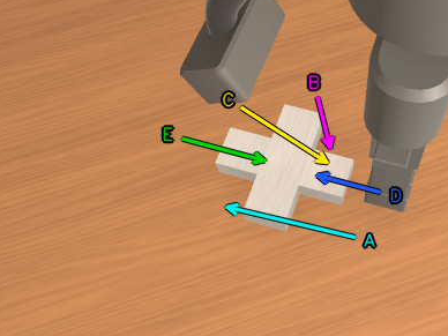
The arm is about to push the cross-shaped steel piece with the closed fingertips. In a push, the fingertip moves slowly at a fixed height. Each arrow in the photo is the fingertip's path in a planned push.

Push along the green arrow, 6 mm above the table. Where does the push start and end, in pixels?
From [183, 139] to [264, 160]

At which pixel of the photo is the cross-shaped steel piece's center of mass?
[285, 165]

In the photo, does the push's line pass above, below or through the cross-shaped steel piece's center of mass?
Through it

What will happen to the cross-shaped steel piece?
It slides along with almost no turn.
